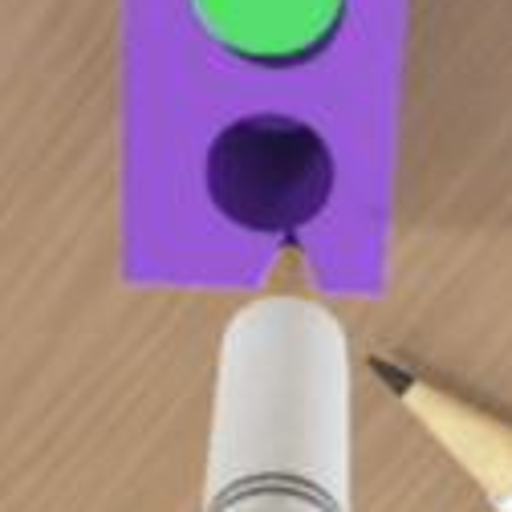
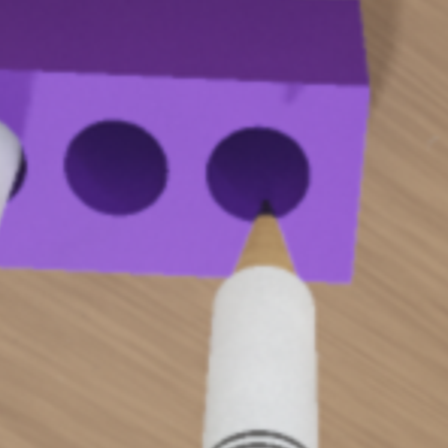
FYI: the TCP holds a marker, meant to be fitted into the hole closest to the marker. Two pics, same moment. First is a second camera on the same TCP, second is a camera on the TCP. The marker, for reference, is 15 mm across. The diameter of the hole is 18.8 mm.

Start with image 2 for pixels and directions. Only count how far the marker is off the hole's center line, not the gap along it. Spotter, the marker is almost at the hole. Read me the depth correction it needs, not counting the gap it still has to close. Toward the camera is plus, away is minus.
-3.5 mm
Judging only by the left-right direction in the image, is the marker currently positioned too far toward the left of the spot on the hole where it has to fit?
No
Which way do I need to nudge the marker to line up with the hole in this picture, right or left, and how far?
Left, 1.6 mm
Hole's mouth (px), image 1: [269, 173]
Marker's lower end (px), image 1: [291, 235]
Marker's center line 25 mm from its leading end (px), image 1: [286, 316]
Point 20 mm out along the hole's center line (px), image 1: [265, 230]
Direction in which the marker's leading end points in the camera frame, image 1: [-0.05, -0.45, 0.89]
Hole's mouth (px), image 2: [258, 175]
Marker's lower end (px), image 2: [266, 203]
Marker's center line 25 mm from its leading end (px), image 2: [264, 278]
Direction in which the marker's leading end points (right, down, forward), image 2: [0.03, -0.59, 0.81]
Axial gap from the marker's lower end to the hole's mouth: 17.8 mm
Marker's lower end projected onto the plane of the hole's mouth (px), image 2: [267, 157]
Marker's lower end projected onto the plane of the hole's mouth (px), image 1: [293, 184]
